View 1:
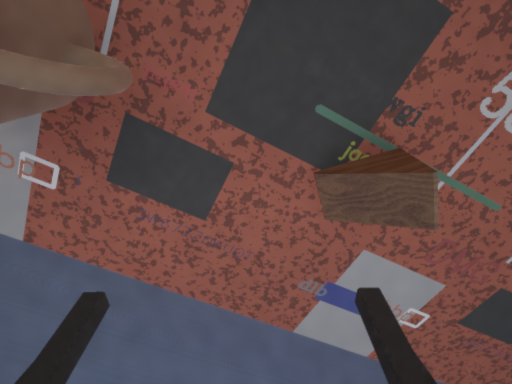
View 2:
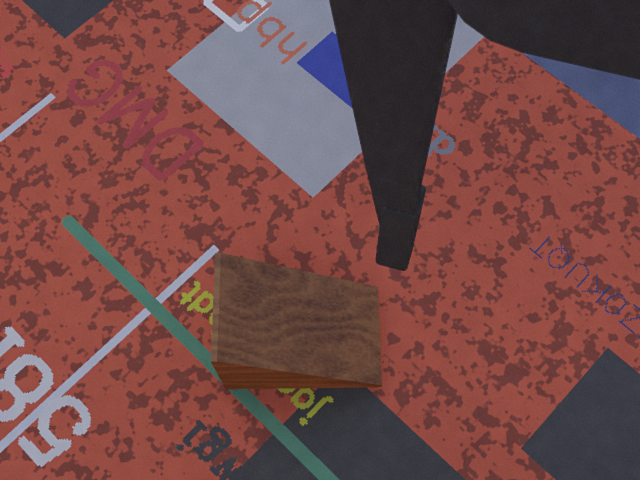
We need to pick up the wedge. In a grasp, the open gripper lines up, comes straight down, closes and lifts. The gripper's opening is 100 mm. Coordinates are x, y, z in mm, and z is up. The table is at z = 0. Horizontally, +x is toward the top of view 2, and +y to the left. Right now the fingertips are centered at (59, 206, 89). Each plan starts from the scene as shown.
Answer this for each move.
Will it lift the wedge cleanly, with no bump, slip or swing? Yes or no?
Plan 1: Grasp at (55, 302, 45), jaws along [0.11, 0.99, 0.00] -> No
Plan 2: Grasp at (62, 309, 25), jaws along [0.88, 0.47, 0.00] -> No
